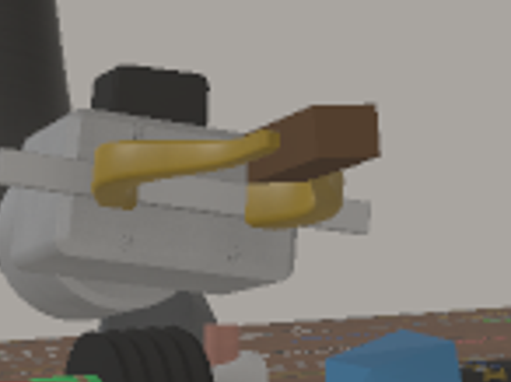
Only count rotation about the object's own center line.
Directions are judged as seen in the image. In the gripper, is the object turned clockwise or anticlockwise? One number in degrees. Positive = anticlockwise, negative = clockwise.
9.9

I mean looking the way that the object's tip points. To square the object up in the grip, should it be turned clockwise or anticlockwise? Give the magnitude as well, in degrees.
anticlockwise, 9.9°

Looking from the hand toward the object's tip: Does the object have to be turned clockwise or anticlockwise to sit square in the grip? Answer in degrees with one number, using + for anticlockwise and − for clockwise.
9.9

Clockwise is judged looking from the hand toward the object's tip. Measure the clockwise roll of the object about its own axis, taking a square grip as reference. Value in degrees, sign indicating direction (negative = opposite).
9.9
